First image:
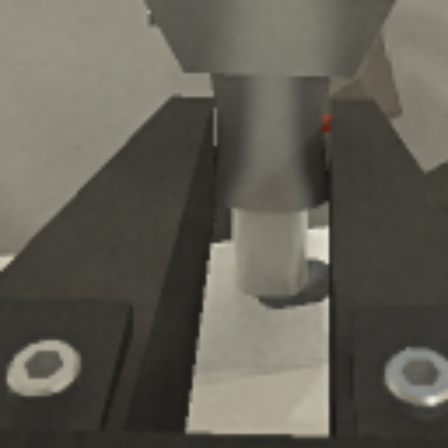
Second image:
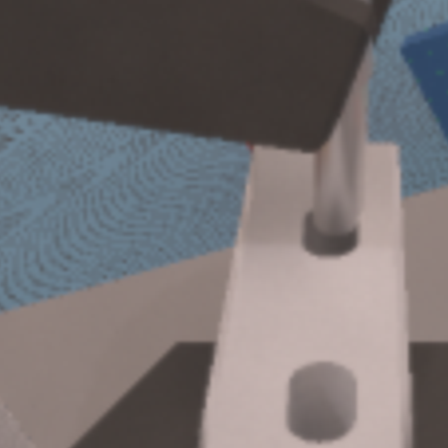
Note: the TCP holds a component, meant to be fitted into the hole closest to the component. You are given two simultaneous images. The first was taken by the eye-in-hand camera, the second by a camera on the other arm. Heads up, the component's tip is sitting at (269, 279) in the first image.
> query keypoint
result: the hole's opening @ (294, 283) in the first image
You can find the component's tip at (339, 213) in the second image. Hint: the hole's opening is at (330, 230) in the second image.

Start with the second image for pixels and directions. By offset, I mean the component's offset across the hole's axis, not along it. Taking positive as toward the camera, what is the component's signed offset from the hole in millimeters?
-3.2 mm
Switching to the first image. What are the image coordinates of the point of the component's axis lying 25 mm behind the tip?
(270, 156)
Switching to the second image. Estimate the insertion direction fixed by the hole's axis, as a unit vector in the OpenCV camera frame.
[0.00, 0.93, 0.38]
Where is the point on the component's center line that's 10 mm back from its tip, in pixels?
(340, 139)
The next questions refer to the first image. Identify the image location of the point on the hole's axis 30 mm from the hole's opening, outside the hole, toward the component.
(296, 138)
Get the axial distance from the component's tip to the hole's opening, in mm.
0.2
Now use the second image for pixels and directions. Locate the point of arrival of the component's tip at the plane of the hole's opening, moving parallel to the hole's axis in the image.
(339, 215)
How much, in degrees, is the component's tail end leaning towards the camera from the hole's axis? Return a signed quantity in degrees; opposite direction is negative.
+0.9
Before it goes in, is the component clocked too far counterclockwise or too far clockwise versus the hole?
clockwise
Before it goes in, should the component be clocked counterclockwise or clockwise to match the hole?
counterclockwise
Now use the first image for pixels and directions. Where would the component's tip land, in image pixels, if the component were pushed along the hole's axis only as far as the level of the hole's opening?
(269, 280)
